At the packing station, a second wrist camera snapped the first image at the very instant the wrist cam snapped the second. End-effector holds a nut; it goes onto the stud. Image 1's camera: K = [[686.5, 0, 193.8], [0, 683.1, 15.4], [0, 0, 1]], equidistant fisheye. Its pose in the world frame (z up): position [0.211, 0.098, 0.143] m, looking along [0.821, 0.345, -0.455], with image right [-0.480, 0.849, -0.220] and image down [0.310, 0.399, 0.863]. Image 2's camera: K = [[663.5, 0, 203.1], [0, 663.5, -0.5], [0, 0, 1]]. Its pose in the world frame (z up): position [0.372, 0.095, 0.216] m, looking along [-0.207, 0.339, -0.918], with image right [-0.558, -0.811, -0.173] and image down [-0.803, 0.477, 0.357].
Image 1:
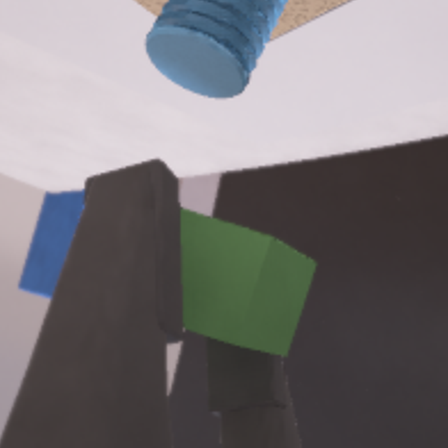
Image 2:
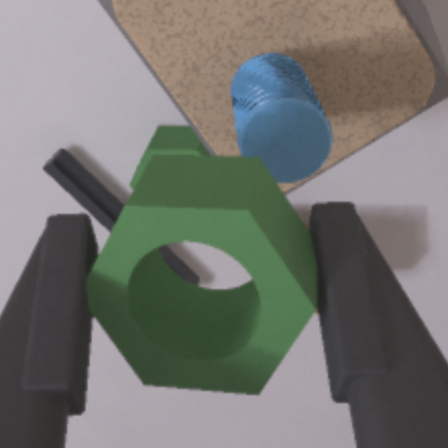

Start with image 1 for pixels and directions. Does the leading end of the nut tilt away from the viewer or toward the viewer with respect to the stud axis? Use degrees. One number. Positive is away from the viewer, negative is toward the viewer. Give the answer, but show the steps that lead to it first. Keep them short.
Leading end at (213, 229)
10 mm back along its center line: (193, 284)
If it were straight, that would be at (188, 281)
The difference has a component of 2.0 px away from the viewer
At about 1.24 px/mm, that's 2.0 / 1.24 = 1.6 mm
Its tail end leans asin(1.6 / 10) = 9° that way, so its leading end points toward the viewer
Final answer: -9

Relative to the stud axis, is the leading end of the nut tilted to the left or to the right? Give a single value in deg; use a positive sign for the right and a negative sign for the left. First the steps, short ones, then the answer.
Leading end at (213, 229)
10 mm back along its center line: (193, 284)
If it were straight, that would be at (188, 281)
The difference has a component of 6.7 px to the right
At about 6.01 px/mm, that's 6.7 / 6.01 = 1.1 mm
Its tail end leans asin(1.1 / 10) = 6° that way, so its leading end points to the left
Final answer: -6

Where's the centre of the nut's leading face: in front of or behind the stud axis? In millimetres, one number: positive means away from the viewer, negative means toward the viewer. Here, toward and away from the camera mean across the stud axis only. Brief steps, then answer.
Image 1: leading end at (213, 229), stud at (193, 67)
Image 2: leading end at (211, 237), stud at (286, 142)
Let g be the gap along the axis, d the offset away from image 1's camera, and s the offset to the right in image 1
s ≈ 15.2 mm
In image 1 it looks 23.0 mm out along the axis: 0.89 g + 0.46 d - 0.03 s = 23.0
In image 2 it looks 12.0 mm out along the axis: 0.45 g - 0.7 d + 0.56 s = 12.0
Solving: g = 21.7 mm, d = 9.0 mm
Final answer: 9.0

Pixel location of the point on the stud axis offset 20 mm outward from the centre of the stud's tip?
(141, 165)

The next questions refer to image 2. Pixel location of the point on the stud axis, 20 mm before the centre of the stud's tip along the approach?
(301, 193)

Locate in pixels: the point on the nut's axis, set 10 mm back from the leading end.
(201, 273)

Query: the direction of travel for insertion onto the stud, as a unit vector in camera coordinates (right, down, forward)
[-0.02, -0.24, 0.97]

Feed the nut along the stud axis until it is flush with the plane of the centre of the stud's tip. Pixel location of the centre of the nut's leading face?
(208, 176)

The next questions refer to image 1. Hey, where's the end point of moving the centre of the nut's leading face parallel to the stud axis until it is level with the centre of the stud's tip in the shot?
(260, 125)
